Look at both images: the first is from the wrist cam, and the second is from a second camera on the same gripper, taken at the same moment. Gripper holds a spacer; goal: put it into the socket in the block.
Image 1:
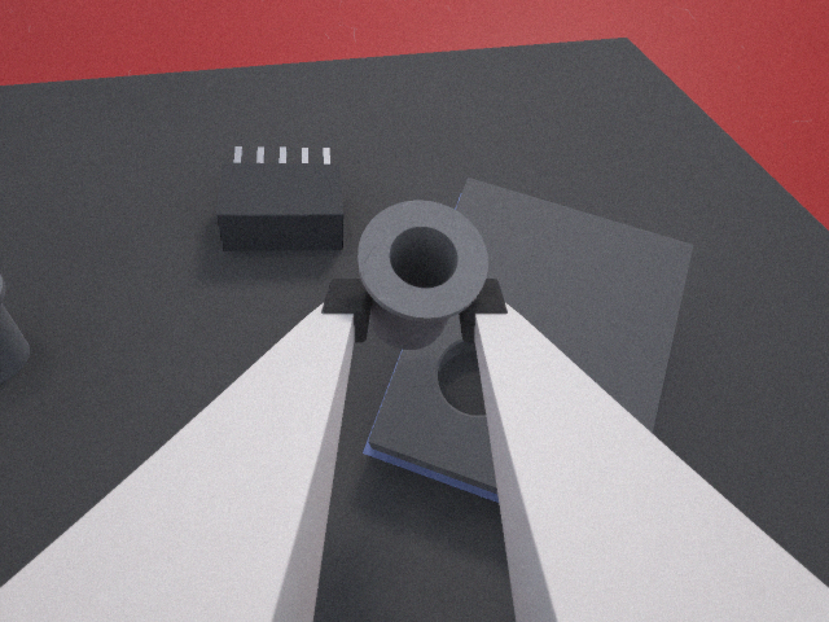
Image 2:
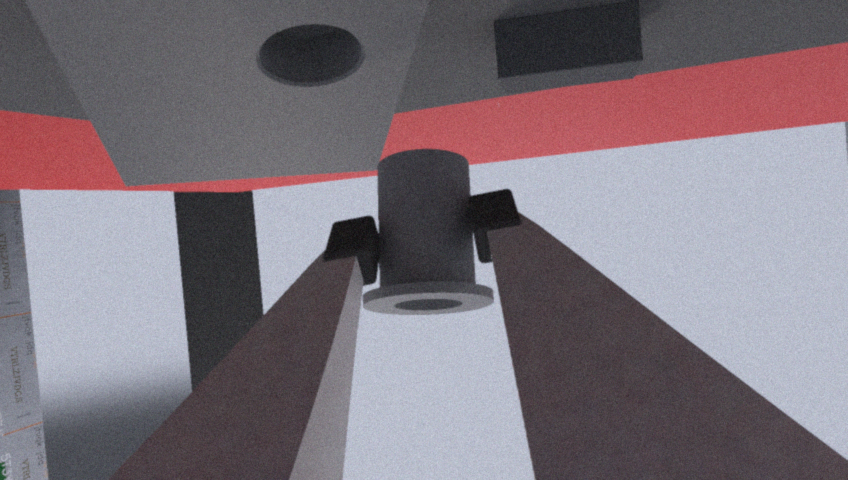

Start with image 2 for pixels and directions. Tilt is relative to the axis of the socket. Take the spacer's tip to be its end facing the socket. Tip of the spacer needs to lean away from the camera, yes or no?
Yes
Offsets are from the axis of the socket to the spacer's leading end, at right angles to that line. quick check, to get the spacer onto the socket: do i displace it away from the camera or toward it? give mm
toward the camera, 6.1 mm
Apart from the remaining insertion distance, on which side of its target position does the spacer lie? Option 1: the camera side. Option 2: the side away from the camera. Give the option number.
2
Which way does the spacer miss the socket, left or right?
right
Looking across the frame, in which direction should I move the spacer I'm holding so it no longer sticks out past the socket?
To the left.
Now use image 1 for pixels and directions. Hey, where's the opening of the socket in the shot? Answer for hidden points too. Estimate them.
(476, 376)
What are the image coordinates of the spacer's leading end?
(407, 312)
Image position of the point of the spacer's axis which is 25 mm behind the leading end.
(421, 264)
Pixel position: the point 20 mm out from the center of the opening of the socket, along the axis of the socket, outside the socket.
(484, 354)
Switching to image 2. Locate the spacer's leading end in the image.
(423, 166)
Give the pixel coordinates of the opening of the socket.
(311, 57)
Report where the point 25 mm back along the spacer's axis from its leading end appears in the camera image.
(427, 287)
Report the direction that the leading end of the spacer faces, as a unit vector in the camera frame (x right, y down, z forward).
[-0.04, -0.97, 0.26]
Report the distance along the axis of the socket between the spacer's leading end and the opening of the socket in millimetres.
24.7 mm
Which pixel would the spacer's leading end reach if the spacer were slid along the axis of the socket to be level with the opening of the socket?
(405, 62)
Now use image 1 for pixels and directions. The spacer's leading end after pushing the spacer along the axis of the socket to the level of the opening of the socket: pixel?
(409, 344)
